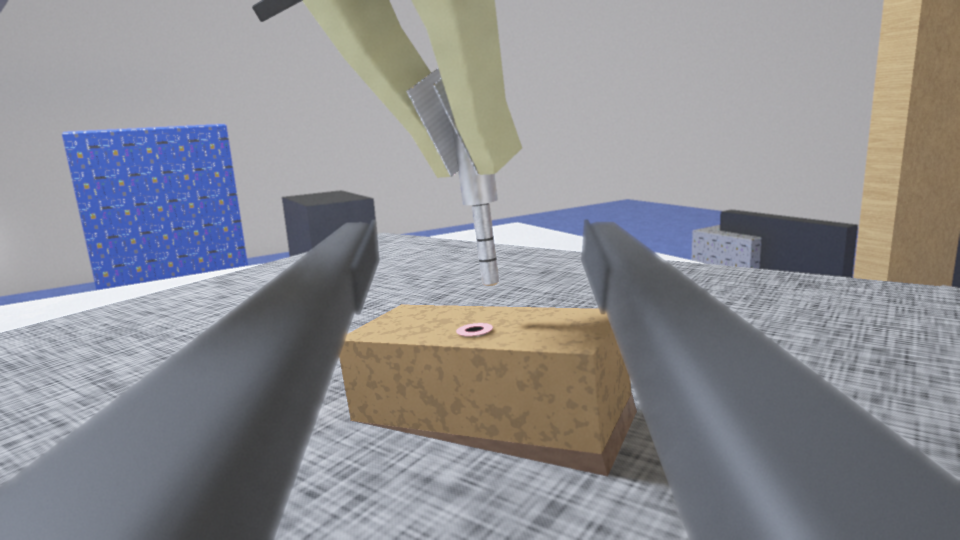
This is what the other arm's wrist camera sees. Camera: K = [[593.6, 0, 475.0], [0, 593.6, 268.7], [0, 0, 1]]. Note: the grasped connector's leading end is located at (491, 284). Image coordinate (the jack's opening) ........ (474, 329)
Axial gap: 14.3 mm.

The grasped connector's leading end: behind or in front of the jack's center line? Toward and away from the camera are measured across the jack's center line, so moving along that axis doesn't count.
behind
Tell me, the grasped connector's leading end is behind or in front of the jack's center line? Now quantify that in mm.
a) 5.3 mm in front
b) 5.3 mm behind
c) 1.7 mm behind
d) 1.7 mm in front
b
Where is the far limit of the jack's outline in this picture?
(474, 326)
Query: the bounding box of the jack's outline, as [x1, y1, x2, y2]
[464, 325, 484, 332]
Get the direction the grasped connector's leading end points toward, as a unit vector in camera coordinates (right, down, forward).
[0.13, 0.97, 0.22]
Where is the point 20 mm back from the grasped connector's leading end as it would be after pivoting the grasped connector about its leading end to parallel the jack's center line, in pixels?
(484, 230)
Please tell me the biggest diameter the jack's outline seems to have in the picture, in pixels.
20
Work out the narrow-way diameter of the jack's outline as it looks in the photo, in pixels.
6
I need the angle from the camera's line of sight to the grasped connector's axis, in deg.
76
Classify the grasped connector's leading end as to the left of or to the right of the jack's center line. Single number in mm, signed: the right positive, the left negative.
7.9
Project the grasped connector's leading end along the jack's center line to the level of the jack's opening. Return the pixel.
(495, 322)
